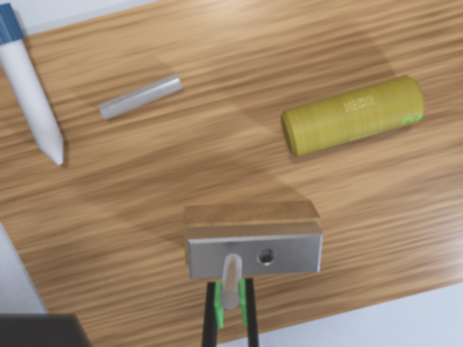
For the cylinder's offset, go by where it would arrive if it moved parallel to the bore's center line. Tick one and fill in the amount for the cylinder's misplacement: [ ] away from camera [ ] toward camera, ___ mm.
Toward camera, 8 mm
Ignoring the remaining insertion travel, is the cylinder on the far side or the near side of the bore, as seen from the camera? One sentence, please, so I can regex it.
It is on the near side.
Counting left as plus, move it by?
-16 mm
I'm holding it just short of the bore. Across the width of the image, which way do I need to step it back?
To the right.
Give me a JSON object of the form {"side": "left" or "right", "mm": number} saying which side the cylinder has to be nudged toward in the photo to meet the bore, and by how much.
{"side": "right", "mm": 16}
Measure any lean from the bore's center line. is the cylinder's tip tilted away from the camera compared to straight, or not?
yes
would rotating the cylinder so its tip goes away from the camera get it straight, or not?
no
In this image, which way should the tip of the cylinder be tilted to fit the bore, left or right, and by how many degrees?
Left, 4 degrees
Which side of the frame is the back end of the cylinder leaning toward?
Left
